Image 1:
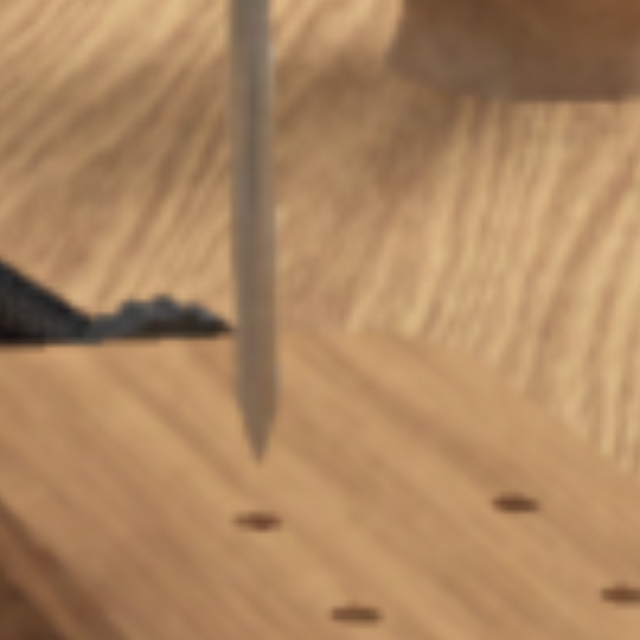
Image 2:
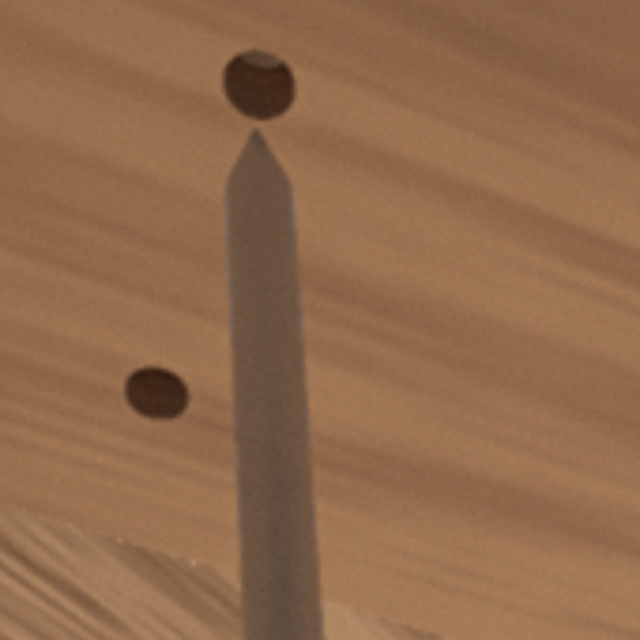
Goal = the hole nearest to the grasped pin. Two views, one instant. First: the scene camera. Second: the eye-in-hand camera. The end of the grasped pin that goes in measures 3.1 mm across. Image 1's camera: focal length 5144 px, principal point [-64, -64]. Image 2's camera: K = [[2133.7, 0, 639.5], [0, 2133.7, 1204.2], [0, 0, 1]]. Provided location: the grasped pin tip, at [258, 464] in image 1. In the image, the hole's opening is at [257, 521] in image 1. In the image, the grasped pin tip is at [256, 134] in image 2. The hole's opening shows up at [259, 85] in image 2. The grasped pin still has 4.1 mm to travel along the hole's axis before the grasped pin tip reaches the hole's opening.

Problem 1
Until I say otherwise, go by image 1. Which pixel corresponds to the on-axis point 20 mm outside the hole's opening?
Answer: [270, 239]
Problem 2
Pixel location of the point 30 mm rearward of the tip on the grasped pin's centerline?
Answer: [249, 33]
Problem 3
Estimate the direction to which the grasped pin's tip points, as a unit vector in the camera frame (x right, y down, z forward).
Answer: [0.03, 0.98, 0.18]
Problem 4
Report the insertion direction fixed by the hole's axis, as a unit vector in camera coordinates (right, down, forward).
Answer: [-0.03, 0.98, 0.21]
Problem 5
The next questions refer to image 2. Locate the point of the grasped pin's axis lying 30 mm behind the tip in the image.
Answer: [280, 572]
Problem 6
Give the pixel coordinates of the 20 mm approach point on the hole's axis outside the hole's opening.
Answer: [244, 358]
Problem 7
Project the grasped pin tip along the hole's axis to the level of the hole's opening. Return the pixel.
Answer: [258, 83]
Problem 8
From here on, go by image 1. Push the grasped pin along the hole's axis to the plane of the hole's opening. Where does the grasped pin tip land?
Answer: [256, 522]
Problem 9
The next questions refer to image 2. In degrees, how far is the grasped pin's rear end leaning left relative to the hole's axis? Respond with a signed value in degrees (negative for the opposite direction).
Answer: -4
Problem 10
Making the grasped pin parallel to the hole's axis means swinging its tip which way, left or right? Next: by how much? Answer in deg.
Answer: right, 4°
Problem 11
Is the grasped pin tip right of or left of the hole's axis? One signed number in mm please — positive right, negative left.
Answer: 0.0
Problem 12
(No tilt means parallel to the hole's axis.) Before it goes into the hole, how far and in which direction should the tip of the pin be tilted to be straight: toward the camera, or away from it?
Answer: 2° toward the camera
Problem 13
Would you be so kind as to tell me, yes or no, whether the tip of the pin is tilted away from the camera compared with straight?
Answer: Yes
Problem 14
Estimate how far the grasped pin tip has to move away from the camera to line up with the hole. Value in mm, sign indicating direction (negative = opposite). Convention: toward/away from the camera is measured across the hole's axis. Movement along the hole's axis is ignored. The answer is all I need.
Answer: 0.1
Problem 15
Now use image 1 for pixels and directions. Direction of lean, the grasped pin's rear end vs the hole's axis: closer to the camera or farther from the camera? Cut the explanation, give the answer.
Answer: farther
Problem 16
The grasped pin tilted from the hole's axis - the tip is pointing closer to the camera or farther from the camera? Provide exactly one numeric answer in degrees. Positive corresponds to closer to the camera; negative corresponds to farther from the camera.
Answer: 2
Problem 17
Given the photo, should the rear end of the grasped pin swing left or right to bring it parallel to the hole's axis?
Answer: right
